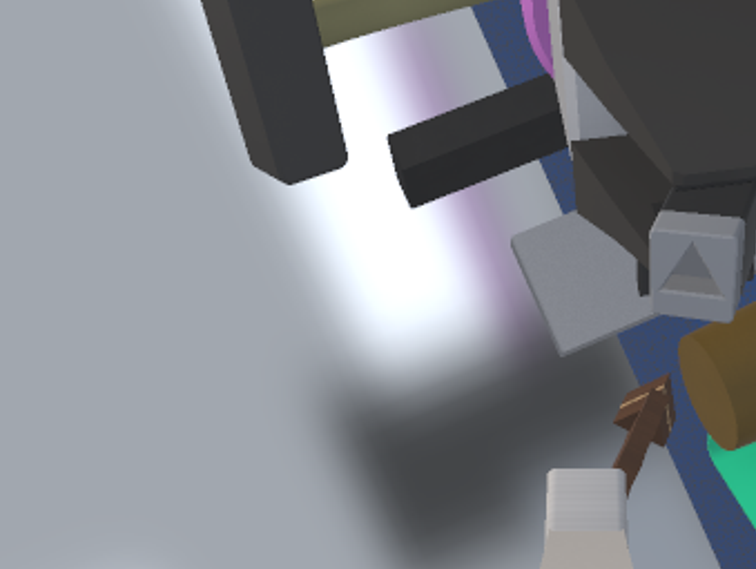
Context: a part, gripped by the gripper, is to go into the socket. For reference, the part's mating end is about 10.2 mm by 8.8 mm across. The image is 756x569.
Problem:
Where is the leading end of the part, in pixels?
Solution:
(658, 393)
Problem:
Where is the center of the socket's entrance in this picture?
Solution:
(691, 278)
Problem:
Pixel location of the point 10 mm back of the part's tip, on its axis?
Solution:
(642, 428)
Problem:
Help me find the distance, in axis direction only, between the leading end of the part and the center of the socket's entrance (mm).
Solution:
27
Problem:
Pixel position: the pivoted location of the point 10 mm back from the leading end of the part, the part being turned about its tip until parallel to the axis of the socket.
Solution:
(643, 429)
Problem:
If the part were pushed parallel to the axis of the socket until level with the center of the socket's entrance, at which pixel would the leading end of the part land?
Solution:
(692, 308)
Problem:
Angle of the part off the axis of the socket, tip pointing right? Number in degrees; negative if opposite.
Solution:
1
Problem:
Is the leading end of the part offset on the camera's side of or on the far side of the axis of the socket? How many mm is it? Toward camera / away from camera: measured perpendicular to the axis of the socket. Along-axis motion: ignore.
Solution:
7 mm to the far side
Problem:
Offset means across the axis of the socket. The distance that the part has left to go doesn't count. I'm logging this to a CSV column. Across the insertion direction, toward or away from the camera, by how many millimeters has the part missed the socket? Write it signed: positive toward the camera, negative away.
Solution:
-7
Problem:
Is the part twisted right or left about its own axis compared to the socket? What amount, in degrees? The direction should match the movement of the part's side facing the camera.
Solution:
22° right
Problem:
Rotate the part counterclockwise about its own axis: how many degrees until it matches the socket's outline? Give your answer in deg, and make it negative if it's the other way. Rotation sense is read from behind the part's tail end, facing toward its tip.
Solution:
22
